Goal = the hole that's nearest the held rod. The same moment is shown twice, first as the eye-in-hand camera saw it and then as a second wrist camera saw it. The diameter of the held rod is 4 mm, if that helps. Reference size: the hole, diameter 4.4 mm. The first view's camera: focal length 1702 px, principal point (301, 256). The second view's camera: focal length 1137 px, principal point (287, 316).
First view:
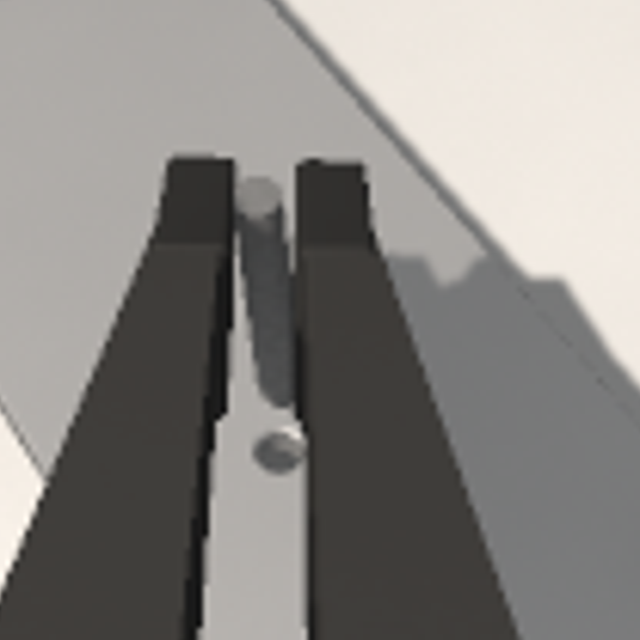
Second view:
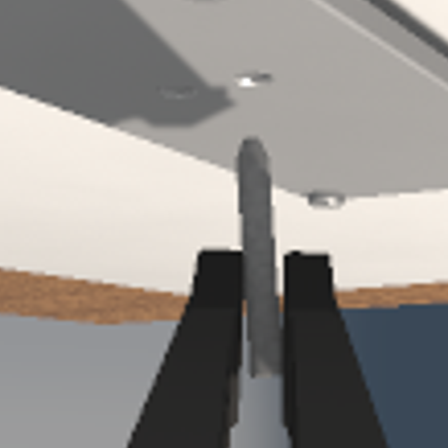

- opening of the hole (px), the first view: (279, 450)
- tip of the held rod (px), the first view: (281, 399)
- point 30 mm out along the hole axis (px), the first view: (289, 256)
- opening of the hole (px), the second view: (252, 79)
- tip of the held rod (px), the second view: (251, 139)
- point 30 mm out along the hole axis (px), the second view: (245, 325)
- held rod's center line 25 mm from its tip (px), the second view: (264, 344)
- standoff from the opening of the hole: 7 mm
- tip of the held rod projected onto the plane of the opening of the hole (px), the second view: (252, 81)
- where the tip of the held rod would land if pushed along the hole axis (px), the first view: (280, 441)

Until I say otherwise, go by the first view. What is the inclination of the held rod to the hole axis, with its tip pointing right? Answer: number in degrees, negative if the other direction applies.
+5

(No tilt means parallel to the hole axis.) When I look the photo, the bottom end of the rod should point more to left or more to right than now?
left

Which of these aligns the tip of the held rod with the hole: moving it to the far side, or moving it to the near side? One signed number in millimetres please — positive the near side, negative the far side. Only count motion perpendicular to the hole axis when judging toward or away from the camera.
+1
